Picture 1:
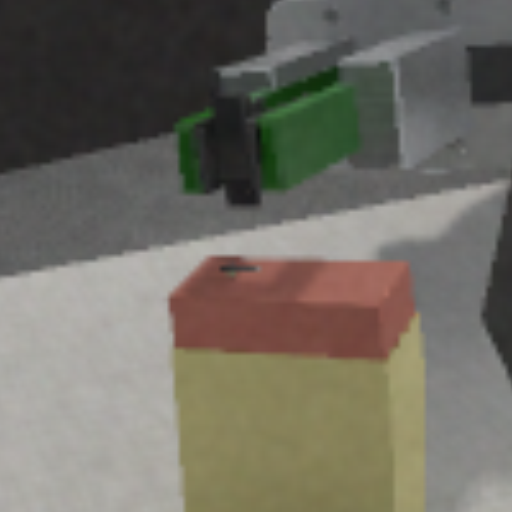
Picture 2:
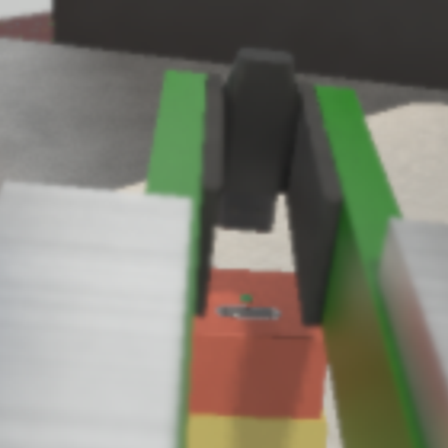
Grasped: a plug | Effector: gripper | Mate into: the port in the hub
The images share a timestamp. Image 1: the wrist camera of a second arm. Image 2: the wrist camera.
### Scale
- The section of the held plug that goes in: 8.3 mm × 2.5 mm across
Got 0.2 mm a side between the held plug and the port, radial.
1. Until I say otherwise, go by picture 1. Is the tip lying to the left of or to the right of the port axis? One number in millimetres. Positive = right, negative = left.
2.8
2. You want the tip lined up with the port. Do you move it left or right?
left
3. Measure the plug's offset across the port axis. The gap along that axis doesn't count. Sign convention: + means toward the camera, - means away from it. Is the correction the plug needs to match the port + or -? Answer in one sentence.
The correction is +.
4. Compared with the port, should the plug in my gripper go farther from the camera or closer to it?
It should go closer to the camera.
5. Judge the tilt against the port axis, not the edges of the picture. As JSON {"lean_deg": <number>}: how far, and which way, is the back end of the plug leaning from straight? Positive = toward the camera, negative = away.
{"lean_deg": -8}
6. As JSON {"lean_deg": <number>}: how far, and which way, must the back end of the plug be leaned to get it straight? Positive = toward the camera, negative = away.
{"lean_deg": 8}
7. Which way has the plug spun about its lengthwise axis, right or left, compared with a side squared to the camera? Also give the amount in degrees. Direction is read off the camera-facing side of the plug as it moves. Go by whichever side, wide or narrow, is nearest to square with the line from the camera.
Can't tell exactly from this view: somewhere between 54° left and 11° right. A closer look or another angle would help.
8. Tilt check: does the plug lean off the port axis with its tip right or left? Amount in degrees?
left, 1°
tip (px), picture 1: (244, 206)
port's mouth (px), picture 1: (240, 268)
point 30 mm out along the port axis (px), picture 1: (222, 143)
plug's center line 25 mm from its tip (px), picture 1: (231, 96)
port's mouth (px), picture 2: (248, 312)
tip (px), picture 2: (243, 228)
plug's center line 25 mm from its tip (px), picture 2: (266, 57)
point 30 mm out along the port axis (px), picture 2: (263, 112)
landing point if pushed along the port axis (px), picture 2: (236, 320)
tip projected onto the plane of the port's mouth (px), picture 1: (252, 264)
